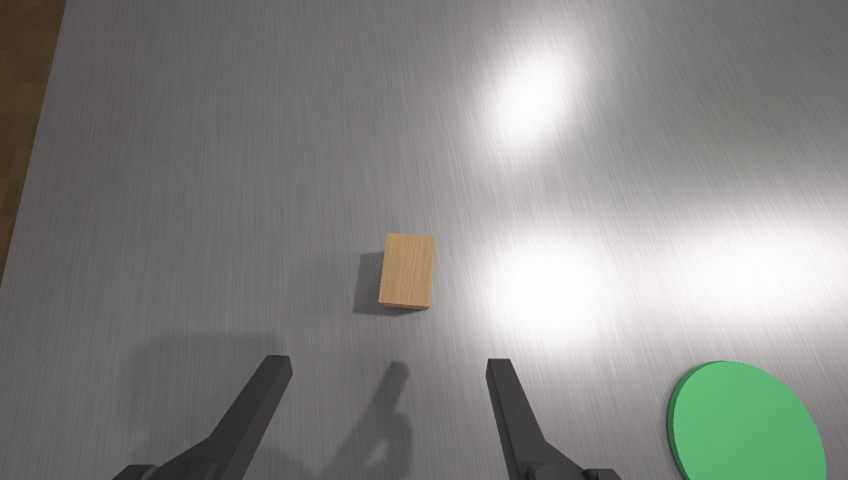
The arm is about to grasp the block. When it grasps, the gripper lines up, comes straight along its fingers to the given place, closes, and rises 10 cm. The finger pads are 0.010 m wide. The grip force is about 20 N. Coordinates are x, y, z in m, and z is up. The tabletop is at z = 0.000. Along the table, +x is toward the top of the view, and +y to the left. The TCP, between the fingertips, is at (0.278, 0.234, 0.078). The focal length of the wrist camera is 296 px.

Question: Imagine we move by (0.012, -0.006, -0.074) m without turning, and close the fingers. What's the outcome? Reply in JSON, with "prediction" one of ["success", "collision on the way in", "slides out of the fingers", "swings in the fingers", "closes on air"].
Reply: {"prediction": "closes on air"}
